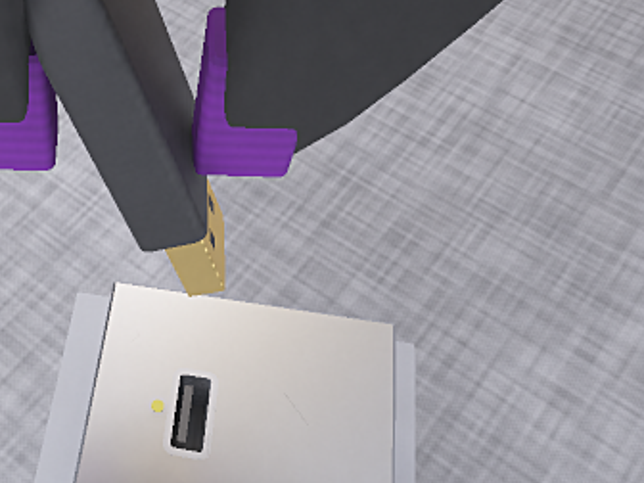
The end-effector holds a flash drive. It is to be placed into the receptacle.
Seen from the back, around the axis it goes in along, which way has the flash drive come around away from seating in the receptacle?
Counterclockwise
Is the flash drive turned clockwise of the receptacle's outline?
No.
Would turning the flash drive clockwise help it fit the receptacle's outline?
Yes.
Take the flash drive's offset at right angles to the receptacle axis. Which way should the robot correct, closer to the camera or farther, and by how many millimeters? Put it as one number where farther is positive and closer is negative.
-3.2 mm
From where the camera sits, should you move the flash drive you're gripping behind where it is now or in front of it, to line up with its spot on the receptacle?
In front
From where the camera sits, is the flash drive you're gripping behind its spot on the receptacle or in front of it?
Behind
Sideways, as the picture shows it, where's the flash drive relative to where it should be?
Too far left
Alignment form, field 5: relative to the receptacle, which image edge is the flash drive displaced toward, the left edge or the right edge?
Left edge
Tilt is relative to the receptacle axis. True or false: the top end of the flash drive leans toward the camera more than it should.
False
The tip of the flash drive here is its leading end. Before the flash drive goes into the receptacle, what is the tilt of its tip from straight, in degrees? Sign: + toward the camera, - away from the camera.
+6°
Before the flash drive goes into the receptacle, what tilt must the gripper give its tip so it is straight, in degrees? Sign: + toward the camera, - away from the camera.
-6°
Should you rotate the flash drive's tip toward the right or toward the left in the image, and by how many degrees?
Toward the left, 22°
